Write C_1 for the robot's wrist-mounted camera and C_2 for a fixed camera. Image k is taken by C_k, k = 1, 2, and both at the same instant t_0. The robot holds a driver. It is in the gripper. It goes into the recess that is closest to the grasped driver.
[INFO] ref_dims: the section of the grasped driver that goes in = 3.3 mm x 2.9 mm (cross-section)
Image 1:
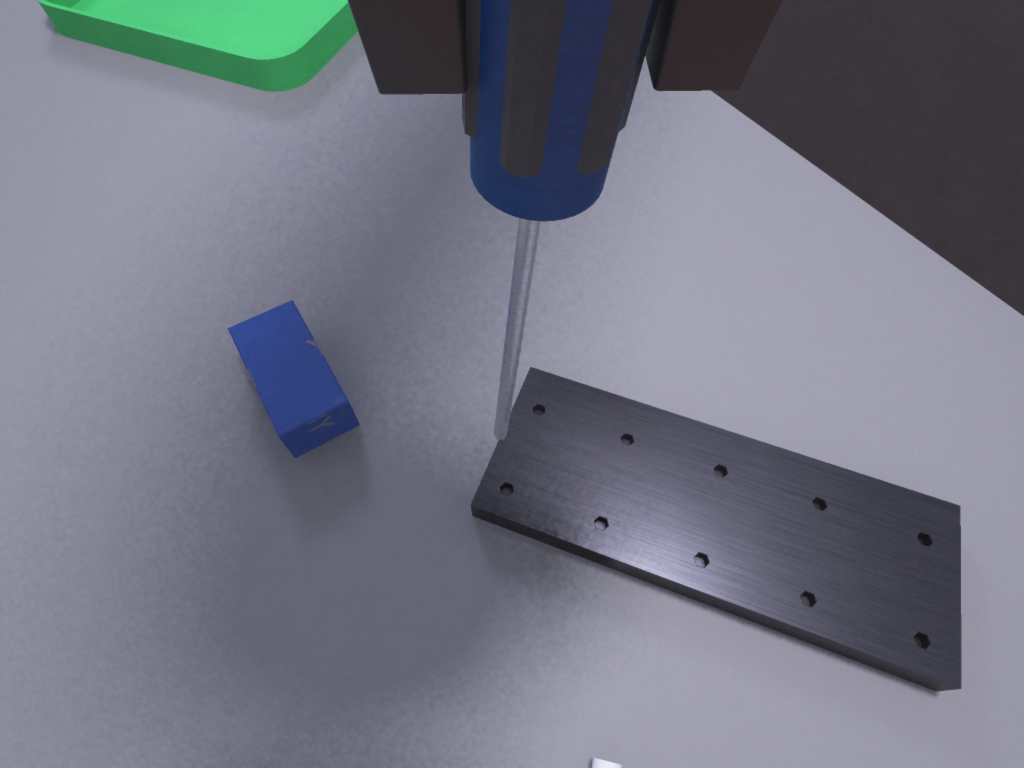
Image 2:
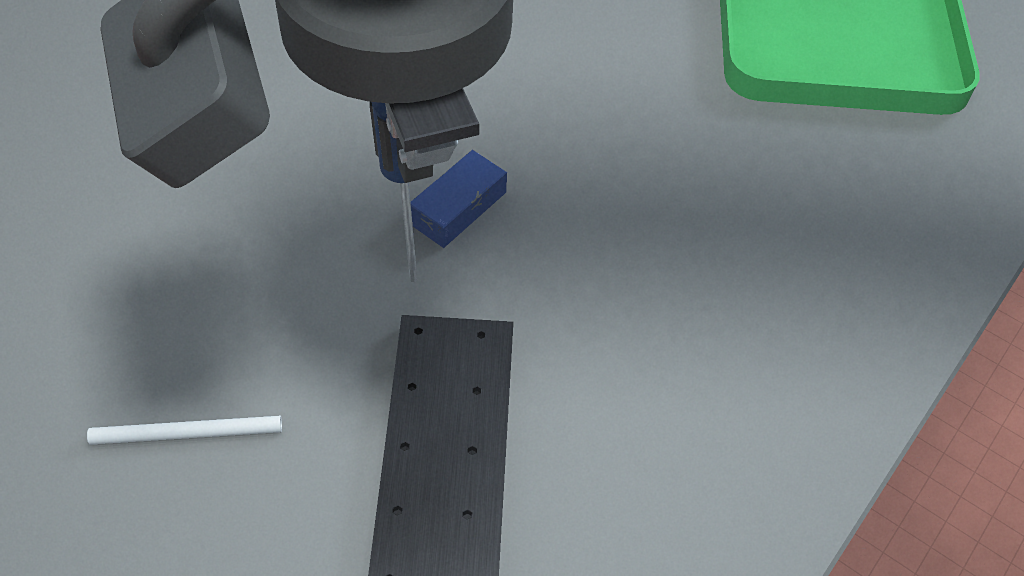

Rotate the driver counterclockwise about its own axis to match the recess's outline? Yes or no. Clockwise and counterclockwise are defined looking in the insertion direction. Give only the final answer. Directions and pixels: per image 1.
no
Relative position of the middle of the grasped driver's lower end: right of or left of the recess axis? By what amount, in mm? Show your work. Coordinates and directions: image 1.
Tip at [500, 434], recess at [506, 488]
Gap along the axis ≈ 38.8 mm
Pushed straight in, it lands at [501, 490]
Its miss has a component of 5.2 px left
Scale that way ≈ 3.28 px/mm
Offset = 5.2 / 3.28 = 1.6 mm
Answer: left, 1.6 mm
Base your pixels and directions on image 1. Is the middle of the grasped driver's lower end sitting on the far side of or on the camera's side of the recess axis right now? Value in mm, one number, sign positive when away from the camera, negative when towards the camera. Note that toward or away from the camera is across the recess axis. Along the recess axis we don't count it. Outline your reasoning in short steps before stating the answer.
Image 1: tip at [500, 434], recess at [506, 488]
Image 2: tip at [413, 279], recess at [418, 330]
Let g be the gap along the axis, d the offset away from image 1's camera, and s the offset to the right in image 1
s ≈ -1.6 mm
In image 1 it looks 13.2 mm out along the axis: 0.35 g + 0.94 d + 0.01 s = 13.2
In image 2 it looks 22.5 mm out along the axis: 0.55 g + 0.2 d - 0.81 s = 22.5
Solving: g = 38.7 mm, d = -0.3 mm
Answer: -0.3
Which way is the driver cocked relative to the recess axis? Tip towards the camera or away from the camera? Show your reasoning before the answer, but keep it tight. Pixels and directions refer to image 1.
If it were straight, the driver would be seen about 26° from end-on
It's seen about 24° from end-on
Its rear end leans 26 - 24 = 2° towards the camera, so its tip points away from the camera
Answer: away
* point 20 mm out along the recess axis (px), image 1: [506, 462]
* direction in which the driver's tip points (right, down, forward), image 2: [-0.03, 0.52, 0.86]
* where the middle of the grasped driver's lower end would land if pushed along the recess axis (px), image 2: [416, 328]
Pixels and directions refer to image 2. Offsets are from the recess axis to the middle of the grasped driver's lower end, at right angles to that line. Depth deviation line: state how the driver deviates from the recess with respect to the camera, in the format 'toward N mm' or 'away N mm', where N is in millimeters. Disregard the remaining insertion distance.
away 1.4 mm
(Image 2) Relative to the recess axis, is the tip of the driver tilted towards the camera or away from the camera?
away
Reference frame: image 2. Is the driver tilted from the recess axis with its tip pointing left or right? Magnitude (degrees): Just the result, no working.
right, 1°
